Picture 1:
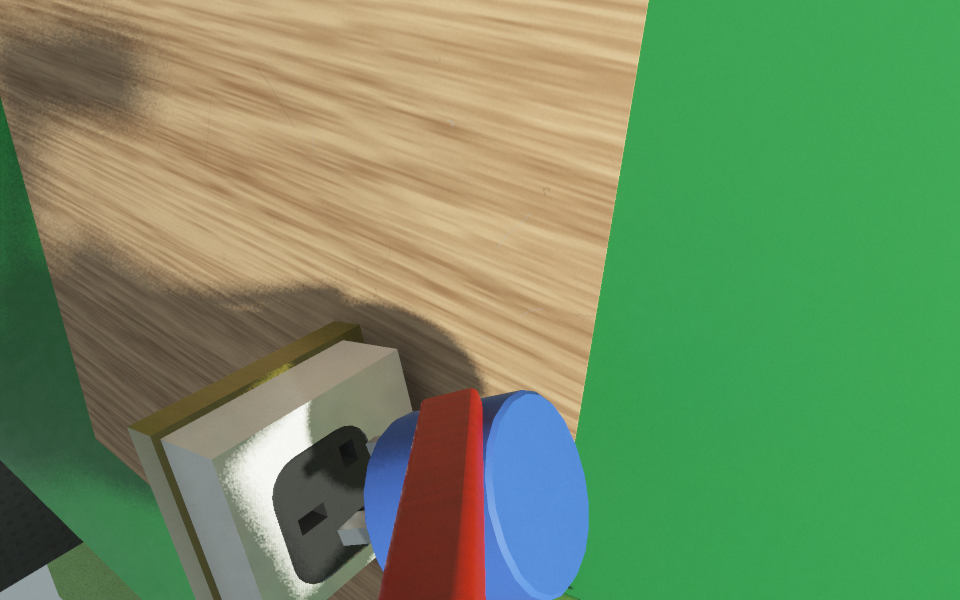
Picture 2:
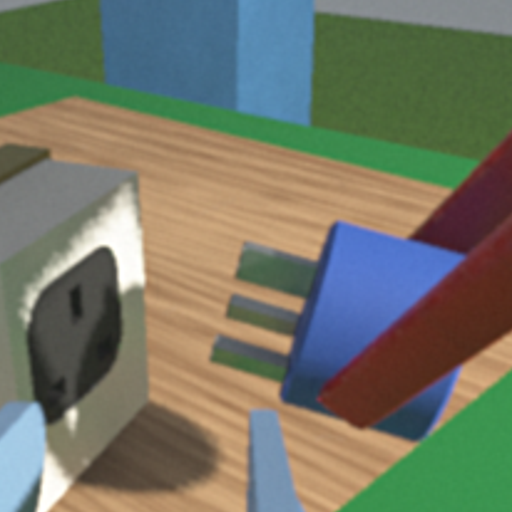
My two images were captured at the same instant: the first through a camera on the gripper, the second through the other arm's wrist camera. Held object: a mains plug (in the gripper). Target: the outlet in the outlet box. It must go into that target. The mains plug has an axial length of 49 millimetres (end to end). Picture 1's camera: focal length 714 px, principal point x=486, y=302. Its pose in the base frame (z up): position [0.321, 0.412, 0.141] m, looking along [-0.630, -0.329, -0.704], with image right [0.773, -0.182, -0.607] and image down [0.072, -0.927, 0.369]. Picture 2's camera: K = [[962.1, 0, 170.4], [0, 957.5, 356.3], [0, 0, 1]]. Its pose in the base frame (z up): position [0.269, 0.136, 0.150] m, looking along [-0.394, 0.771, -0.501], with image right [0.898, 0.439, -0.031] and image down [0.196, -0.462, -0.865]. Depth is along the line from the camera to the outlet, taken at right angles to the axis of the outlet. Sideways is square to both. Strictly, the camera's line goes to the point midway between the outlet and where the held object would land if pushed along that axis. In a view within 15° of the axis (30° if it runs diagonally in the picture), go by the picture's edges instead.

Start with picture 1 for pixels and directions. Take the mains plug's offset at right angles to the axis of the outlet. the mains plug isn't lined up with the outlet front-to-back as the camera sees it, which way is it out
forward, toward the camera
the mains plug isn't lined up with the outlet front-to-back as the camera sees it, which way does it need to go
back, away from the camera
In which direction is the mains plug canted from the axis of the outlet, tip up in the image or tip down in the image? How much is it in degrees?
down, 19°
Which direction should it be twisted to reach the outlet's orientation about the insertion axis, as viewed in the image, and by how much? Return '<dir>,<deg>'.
counterclockwise,4
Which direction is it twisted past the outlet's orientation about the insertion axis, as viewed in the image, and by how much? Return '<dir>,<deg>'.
clockwise,4
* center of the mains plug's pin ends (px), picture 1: x=367, y=511
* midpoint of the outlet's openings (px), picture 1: x=333, y=503
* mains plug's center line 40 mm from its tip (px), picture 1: x=508, y=494
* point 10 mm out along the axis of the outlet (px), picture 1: x=356, y=512
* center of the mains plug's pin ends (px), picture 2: x=230, y=289
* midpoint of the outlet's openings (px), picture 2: x=78, y=333
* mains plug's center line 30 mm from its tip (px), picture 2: x=361, y=327
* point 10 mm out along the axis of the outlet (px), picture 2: x=117, y=342
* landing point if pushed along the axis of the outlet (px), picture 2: x=107, y=266
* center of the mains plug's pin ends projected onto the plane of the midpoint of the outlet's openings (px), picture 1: x=289, y=481
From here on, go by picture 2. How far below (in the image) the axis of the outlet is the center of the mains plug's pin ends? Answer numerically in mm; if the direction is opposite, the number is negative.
-16.7
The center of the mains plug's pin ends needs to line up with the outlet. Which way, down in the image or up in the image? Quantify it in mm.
down, 16.7 mm
